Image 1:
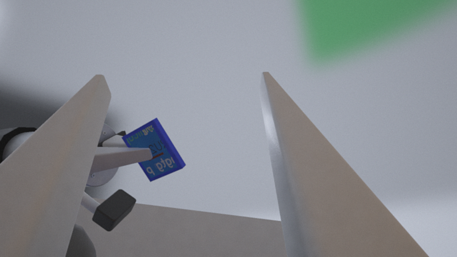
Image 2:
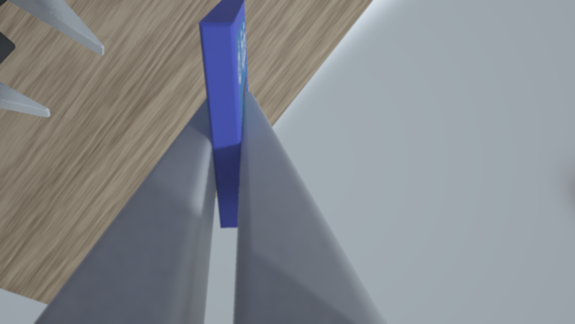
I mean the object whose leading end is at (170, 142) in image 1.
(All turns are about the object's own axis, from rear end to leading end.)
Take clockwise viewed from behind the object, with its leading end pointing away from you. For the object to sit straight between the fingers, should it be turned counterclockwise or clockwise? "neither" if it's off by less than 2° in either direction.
neither
